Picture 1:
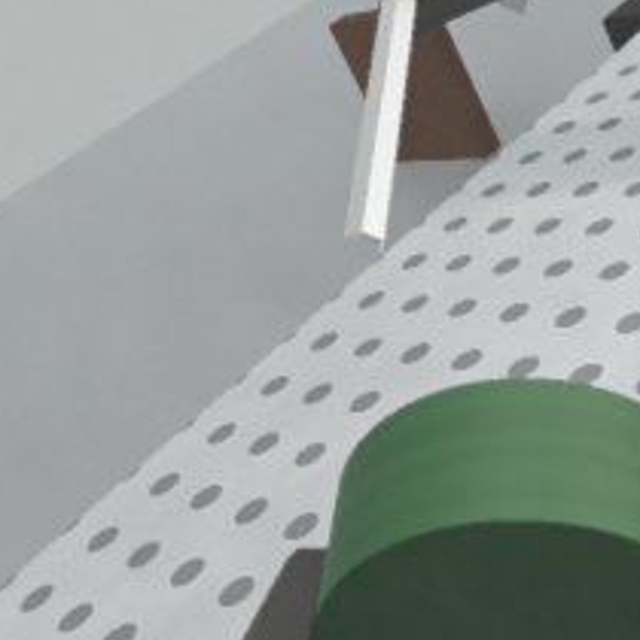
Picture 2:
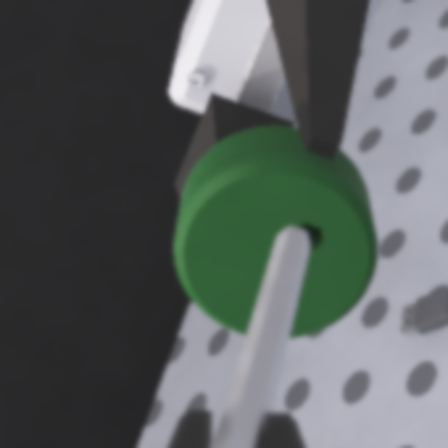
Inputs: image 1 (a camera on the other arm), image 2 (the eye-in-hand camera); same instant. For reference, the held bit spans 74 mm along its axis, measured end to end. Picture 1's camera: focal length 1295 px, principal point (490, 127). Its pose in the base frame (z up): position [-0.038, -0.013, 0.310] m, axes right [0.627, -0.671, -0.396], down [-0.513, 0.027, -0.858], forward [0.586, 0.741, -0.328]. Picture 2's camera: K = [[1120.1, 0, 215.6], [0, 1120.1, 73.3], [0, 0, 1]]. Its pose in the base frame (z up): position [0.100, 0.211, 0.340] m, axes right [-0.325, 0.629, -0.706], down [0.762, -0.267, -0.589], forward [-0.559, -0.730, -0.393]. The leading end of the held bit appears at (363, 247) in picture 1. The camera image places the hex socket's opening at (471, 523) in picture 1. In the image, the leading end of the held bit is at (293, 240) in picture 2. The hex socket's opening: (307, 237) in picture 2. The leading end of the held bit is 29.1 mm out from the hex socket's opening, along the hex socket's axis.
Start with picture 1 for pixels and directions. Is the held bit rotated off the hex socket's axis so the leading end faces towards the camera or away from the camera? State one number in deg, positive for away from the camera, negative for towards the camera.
8
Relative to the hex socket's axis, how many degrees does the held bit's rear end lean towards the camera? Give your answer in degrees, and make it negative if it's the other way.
8
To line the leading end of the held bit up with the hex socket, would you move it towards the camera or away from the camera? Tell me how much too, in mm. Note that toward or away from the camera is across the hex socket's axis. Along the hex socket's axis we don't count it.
Away, 6.6 mm
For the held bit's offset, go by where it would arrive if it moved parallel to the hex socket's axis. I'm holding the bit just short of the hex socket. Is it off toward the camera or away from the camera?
It's off toward the camera.
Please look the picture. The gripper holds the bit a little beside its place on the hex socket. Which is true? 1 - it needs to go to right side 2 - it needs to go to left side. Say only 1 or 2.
1
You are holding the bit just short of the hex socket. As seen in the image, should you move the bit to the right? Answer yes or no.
Yes
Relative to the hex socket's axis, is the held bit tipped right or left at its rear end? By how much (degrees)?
Left, 1°
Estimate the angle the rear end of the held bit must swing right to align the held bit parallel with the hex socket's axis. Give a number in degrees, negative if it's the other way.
1
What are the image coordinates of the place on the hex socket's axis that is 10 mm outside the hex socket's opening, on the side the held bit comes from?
(476, 440)
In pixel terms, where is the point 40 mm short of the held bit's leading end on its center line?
(396, 18)
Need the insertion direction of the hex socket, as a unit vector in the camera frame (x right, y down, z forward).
[-0.04, 0.56, -0.82]
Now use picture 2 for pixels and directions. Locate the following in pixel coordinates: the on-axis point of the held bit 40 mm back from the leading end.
(250, 403)
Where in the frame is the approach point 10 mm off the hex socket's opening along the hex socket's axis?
(309, 268)
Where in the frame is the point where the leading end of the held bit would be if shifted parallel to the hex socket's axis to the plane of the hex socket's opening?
(289, 153)
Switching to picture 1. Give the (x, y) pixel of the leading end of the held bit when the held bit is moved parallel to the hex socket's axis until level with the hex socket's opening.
(322, 457)
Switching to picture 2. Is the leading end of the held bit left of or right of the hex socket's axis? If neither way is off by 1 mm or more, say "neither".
Left
